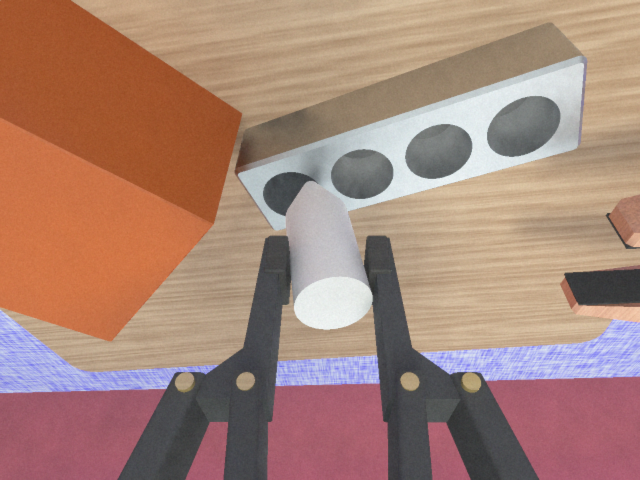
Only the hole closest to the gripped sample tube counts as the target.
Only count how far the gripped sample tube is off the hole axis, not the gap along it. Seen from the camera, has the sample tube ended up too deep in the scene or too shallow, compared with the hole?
Too shallow
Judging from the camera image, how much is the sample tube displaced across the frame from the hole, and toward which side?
7 mm toward the right
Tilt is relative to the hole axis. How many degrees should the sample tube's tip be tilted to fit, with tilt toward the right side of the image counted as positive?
7.2°
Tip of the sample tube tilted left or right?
Left
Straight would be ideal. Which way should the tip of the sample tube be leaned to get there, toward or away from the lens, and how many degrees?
Toward the lens, 7.0°
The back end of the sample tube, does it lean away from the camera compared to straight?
No
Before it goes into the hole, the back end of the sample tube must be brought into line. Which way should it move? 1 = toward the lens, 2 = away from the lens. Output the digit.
2
